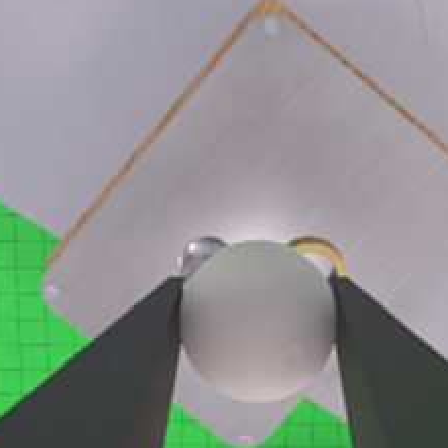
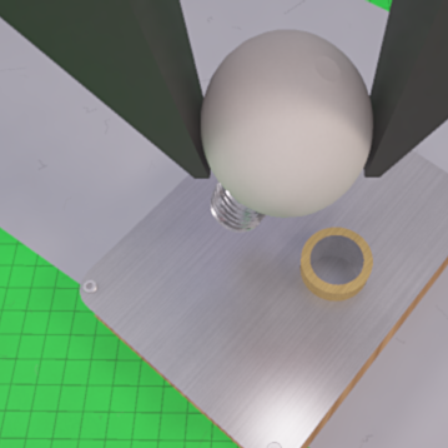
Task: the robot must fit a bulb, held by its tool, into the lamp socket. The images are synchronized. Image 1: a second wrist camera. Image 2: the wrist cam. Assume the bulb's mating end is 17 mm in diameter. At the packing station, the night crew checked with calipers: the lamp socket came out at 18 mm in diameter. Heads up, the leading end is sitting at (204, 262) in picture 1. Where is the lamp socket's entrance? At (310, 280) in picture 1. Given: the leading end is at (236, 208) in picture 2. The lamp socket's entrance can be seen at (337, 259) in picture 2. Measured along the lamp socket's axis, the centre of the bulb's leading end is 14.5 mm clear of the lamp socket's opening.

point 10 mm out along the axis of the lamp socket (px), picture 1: (312, 292)
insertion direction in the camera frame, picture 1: [0.00, -0.17, 0.99]
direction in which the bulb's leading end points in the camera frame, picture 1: [-0.40, -0.20, 0.89]
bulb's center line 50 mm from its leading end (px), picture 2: (308, 97)
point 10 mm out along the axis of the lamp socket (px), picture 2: (340, 246)
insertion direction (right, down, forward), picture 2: [0.00, 0.30, 0.95]
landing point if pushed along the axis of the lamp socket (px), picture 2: (241, 230)
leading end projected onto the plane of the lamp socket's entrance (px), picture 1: (208, 247)

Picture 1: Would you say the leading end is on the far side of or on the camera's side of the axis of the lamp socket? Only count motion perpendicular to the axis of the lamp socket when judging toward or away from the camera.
camera's side

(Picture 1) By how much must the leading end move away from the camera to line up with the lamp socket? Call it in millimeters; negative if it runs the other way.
11

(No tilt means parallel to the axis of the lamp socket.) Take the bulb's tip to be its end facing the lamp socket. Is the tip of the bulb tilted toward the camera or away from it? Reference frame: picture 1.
toward

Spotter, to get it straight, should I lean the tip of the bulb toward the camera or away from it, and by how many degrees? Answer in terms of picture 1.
Away from the camera, 3°

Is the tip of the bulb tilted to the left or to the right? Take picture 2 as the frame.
The tip is tilted to the left.
